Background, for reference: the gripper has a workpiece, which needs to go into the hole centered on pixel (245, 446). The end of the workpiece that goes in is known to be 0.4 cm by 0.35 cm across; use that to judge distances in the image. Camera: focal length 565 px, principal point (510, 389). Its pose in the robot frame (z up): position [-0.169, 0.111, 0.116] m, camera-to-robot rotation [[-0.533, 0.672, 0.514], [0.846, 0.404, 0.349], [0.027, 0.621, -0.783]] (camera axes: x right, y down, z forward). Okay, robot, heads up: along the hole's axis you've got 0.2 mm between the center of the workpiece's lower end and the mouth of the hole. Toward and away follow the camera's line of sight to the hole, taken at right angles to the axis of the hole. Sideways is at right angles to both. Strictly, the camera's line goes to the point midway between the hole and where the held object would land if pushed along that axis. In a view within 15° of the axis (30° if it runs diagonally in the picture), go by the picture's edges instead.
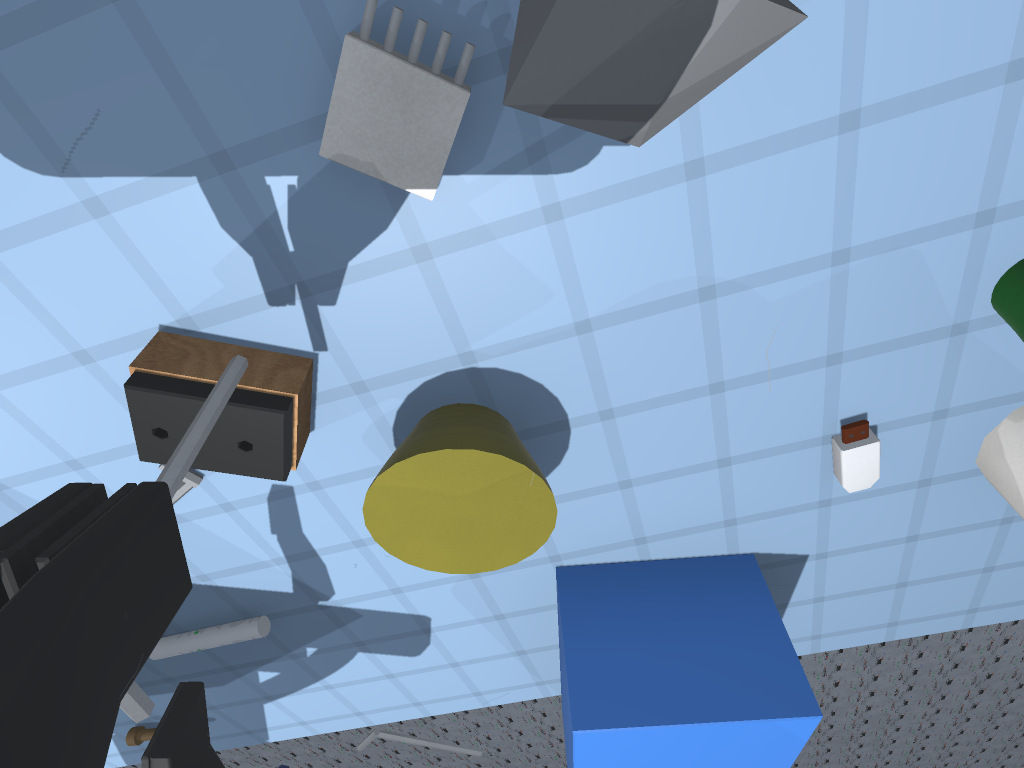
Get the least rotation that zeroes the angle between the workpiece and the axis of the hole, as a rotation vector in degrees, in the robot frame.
[0, 0, 0]

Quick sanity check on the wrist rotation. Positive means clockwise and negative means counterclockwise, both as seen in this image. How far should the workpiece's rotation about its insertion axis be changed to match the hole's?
14°

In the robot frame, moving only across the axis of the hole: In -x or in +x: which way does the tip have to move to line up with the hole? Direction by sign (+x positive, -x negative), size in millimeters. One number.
28.3

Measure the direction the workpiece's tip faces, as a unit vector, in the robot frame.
[0.00, 0.00, -1.00]

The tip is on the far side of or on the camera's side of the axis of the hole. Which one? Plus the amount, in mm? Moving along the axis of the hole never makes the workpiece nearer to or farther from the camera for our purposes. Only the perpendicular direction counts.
27.8 mm to the camera's side

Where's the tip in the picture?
(240, 361)

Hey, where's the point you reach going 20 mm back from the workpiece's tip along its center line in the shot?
(208, 414)

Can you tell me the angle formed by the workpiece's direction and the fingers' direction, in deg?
18

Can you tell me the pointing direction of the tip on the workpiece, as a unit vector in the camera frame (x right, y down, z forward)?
[-0.03, -0.62, 0.78]

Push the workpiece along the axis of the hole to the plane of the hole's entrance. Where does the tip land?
(240, 360)

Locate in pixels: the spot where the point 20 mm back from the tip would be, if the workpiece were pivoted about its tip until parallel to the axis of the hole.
(208, 414)

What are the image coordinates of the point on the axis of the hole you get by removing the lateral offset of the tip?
(245, 446)
